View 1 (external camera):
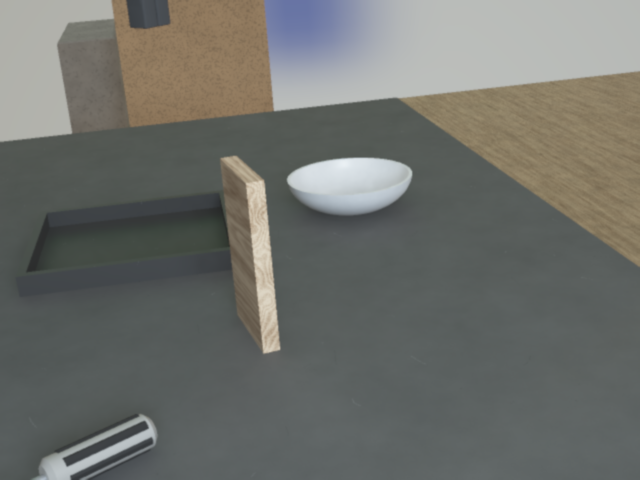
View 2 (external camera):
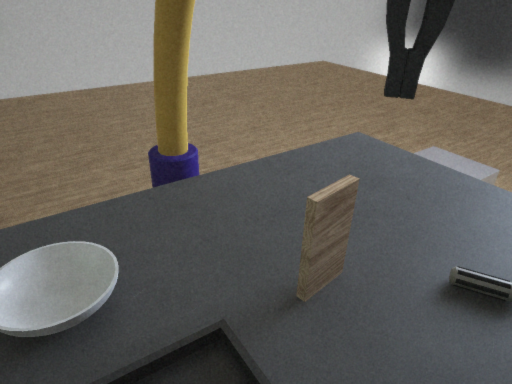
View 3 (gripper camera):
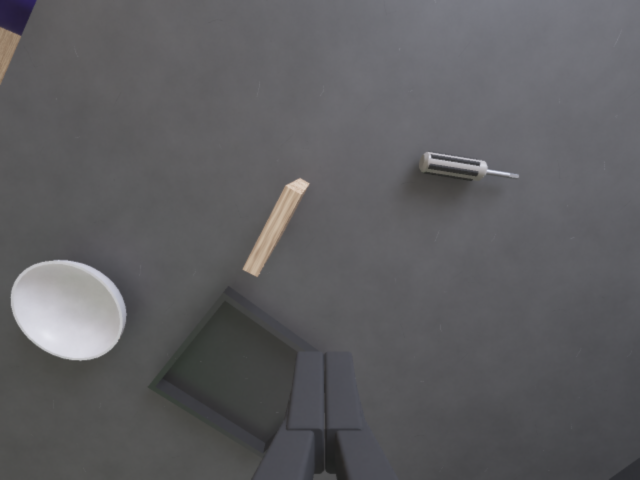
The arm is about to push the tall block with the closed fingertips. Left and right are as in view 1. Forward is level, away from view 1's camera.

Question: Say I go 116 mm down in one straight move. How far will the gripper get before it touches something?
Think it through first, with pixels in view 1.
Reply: Path of the gripper's tip: (150, 26) to (173, 200)
Height above the table: 224 mm to 107 mm
Nothing is in the way.
Answer: All the way
